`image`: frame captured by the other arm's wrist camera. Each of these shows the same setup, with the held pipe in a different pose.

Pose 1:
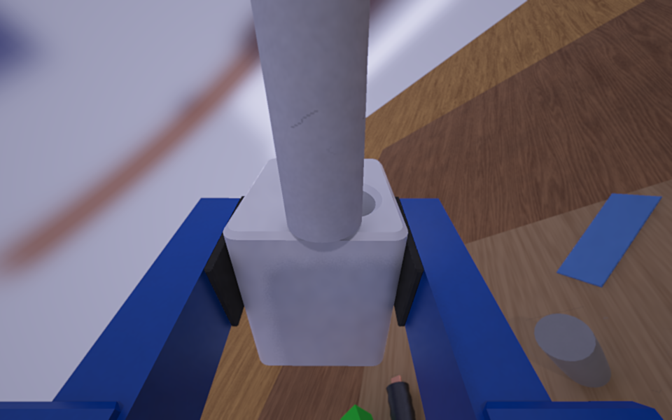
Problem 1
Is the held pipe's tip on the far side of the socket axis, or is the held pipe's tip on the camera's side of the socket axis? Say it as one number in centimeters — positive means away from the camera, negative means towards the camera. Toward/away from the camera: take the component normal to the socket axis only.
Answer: -1.18

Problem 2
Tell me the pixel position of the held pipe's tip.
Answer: [324, 218]

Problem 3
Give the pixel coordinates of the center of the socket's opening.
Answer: [342, 196]

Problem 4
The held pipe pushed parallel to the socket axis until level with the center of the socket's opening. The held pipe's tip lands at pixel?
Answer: [324, 223]

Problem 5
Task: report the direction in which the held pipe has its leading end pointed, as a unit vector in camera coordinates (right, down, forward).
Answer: [0.03, 0.84, 0.55]

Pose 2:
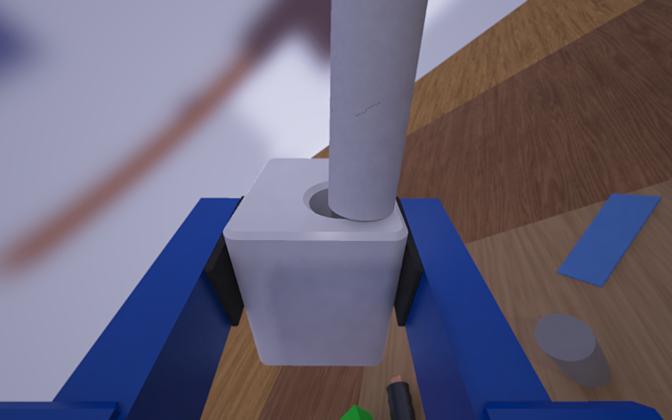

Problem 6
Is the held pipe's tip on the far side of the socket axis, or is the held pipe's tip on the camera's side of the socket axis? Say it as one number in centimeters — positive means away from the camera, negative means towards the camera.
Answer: -0.38

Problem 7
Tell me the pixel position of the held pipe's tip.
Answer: [361, 203]

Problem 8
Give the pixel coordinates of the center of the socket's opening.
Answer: [342, 196]

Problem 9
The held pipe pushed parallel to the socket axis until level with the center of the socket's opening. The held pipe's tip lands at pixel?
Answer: [360, 205]

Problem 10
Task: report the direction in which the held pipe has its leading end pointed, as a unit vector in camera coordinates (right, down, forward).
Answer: [-0.03, 0.87, 0.49]

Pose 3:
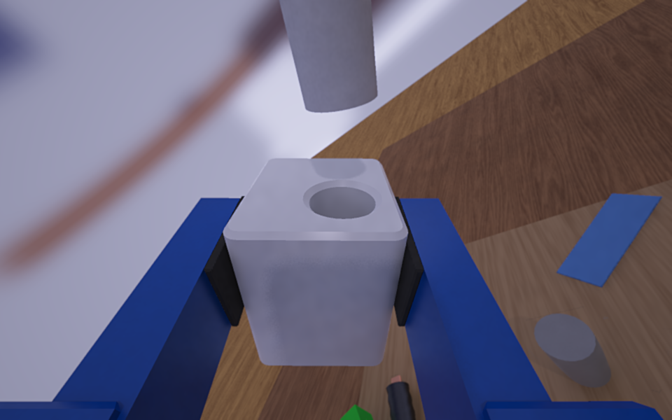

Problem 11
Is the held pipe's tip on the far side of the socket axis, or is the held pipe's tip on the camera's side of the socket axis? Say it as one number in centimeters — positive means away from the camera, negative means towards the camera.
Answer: 0.23

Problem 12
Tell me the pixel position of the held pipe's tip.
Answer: [340, 100]

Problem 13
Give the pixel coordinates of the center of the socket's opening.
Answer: [342, 196]

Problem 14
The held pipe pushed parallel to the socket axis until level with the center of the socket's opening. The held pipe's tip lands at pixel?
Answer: [339, 192]

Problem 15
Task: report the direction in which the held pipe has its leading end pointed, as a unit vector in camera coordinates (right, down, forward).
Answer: [0.17, 0.79, 0.59]

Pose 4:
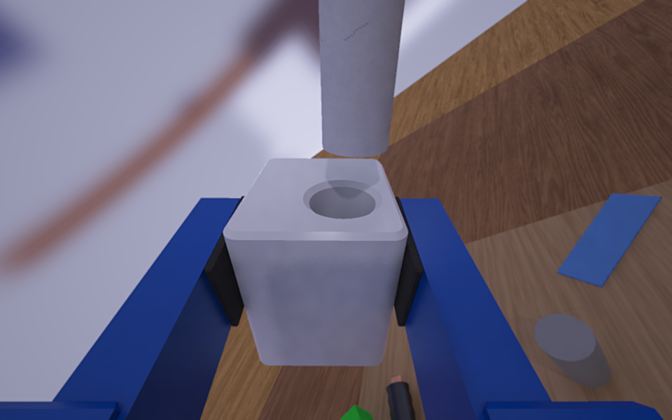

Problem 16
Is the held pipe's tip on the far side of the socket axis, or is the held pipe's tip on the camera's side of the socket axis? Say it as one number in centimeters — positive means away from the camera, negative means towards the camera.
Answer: 0.38

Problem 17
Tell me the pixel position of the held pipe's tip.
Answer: [354, 145]

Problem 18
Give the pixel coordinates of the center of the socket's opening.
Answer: [342, 196]

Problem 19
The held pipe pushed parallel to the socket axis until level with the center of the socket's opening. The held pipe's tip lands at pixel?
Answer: [352, 190]

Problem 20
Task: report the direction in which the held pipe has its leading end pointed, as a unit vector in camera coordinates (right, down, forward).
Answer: [-0.01, 0.85, 0.53]
